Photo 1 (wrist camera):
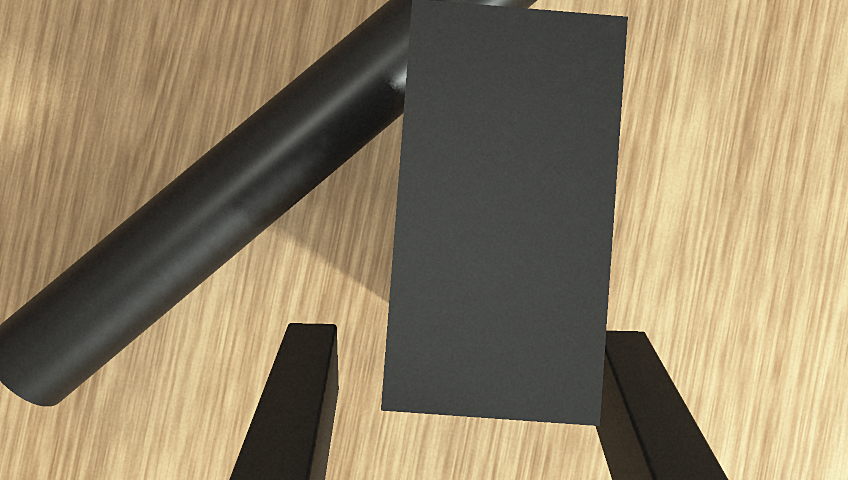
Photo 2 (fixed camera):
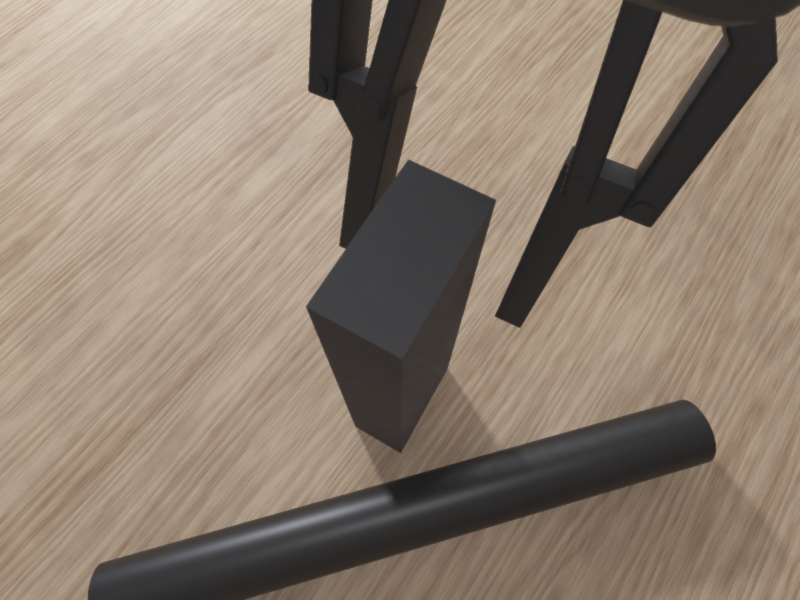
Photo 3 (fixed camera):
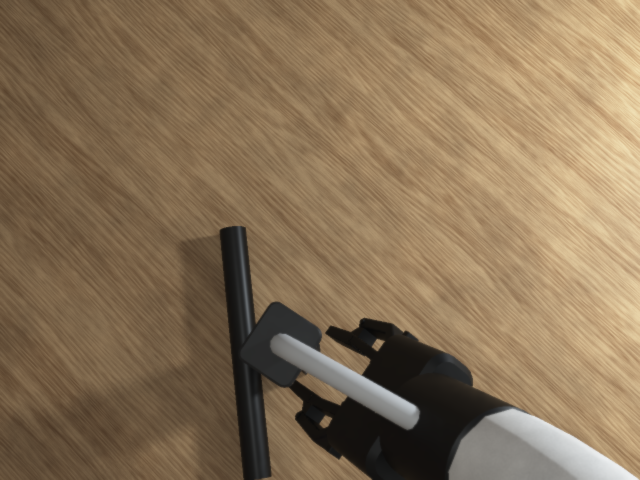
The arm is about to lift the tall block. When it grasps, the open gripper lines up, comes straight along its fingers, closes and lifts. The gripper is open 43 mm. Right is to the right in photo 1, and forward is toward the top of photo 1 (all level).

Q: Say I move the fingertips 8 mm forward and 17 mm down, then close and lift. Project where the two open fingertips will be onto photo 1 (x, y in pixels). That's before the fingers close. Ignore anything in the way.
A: (345, 305) and (567, 311)

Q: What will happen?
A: It's held firmly, and lifts cleanly.
